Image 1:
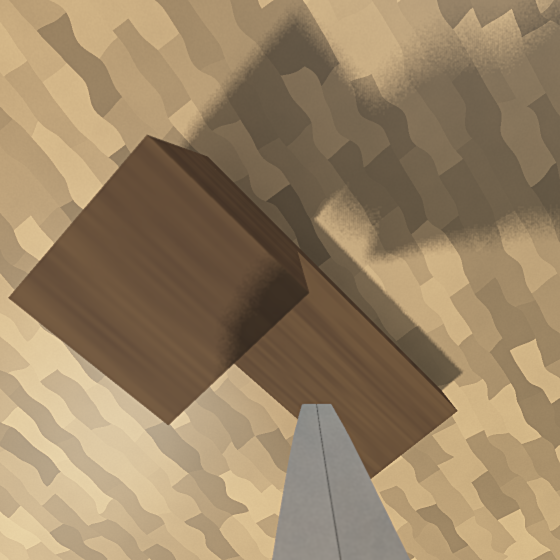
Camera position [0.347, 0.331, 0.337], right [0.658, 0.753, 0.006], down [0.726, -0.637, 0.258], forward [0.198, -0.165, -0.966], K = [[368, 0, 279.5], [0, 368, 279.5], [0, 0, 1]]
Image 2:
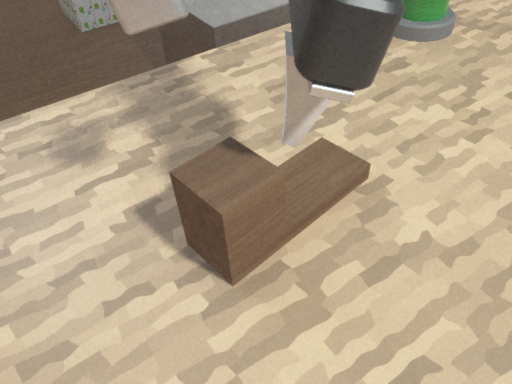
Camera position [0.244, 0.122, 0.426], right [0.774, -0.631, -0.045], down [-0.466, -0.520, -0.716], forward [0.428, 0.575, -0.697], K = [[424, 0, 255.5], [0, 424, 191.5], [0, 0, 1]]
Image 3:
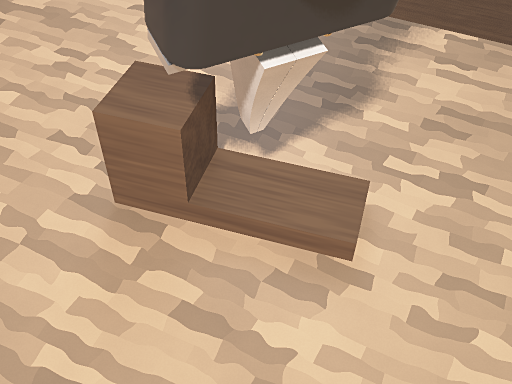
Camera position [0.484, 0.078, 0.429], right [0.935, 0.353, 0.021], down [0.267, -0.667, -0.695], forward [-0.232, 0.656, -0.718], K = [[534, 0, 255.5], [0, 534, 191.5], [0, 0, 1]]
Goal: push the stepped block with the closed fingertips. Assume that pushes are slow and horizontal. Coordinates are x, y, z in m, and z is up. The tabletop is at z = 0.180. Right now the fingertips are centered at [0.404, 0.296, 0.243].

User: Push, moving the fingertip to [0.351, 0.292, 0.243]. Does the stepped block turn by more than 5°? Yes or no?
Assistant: No

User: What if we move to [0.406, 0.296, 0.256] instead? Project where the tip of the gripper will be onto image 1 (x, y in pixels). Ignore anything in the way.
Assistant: [324, 451]

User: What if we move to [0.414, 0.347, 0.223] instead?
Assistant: [449, 305]
